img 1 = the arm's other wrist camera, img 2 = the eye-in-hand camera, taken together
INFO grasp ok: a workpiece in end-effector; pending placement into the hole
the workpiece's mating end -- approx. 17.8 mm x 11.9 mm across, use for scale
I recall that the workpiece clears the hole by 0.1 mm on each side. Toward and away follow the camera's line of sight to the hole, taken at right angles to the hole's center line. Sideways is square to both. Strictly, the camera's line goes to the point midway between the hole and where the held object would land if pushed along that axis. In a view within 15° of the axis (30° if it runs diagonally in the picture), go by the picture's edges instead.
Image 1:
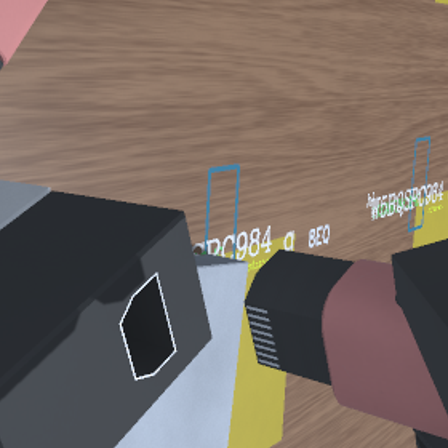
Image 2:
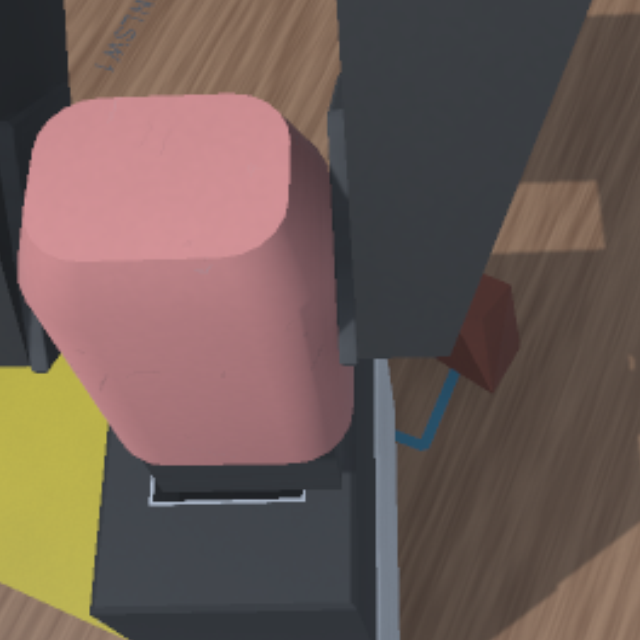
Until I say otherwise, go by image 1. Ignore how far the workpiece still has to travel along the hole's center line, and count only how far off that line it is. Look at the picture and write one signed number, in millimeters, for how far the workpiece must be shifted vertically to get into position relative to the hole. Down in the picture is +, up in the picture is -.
+9.0 mm

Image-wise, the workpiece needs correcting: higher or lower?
Lower

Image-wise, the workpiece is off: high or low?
High

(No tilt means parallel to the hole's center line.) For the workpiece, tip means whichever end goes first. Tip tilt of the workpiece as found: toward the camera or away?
As found, the tip is tilted 2° away from the camera.

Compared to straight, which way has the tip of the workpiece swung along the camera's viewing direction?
Away from the camera
